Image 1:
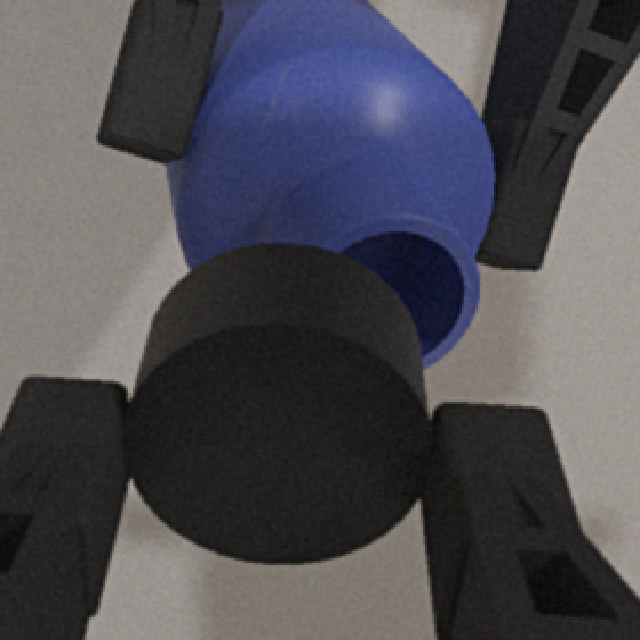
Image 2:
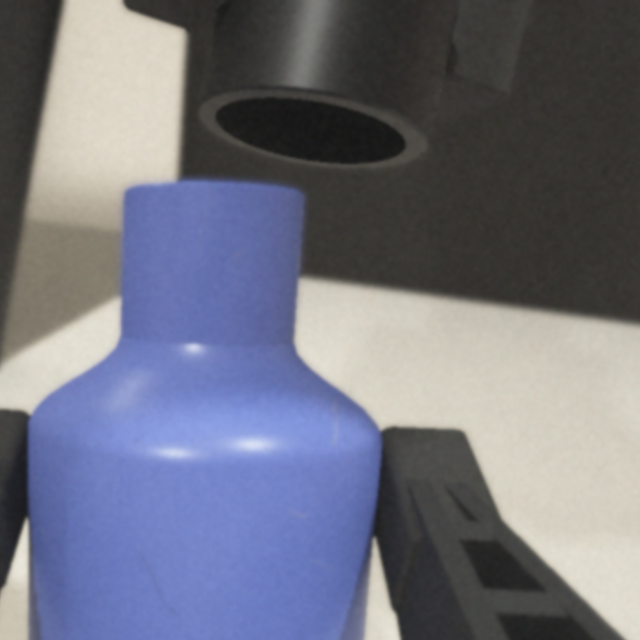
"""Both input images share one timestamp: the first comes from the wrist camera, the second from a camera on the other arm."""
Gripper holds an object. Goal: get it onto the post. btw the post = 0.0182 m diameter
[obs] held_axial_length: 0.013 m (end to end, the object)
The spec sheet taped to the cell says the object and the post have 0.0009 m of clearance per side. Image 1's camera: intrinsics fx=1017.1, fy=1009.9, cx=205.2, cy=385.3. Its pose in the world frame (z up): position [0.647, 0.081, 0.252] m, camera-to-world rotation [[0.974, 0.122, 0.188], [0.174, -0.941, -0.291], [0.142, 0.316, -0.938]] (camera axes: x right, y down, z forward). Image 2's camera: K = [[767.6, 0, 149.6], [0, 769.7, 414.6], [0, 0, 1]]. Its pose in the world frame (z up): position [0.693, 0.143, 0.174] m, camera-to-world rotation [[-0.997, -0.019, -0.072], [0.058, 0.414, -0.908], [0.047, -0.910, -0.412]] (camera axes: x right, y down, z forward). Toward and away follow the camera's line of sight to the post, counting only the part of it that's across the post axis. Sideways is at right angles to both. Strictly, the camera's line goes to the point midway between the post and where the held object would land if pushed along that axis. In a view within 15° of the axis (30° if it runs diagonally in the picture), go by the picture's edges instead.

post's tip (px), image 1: [387, 304]
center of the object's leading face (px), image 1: [281, 362]
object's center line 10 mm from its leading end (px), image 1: [277, 430]
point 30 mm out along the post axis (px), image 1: [492, 504]
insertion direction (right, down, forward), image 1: [-0.09, -0.54, 0.84]
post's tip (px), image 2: [213, 191]
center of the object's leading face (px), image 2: [308, 133]
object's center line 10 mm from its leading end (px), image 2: [329, 37]
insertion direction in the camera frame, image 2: [-0.03, 0.98, 0.18]
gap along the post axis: 6.7 mm
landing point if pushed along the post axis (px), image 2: [304, 199]
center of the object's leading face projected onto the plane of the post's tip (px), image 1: [270, 326]
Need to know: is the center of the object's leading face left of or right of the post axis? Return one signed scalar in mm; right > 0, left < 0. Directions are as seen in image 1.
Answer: -10.9
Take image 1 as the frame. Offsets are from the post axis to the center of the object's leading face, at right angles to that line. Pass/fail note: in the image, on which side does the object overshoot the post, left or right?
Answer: Left
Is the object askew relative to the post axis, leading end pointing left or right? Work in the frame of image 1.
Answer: right
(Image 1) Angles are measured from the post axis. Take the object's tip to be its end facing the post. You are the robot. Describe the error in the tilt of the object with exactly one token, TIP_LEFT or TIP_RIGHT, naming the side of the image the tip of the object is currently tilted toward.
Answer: TIP_RIGHT
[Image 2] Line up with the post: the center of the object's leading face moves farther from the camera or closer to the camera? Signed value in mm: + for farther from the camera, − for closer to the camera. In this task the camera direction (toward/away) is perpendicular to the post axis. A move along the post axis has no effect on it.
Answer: -6.1
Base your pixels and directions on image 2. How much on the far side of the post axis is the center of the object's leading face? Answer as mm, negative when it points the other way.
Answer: +6.1
